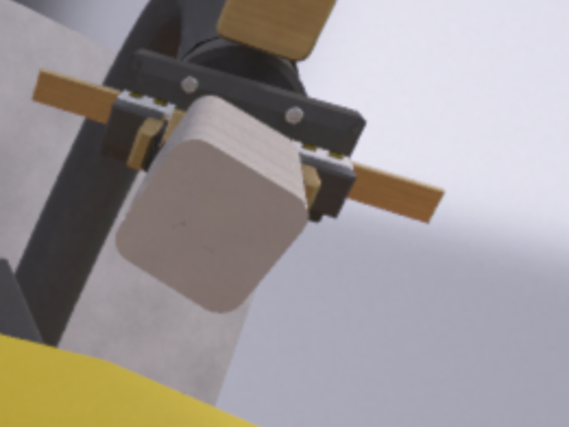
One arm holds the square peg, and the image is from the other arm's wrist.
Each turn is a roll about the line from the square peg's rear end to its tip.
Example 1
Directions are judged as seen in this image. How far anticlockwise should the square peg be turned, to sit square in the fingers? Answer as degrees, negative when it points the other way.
+14
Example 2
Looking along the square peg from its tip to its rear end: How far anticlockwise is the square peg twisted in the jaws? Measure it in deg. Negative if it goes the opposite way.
-14
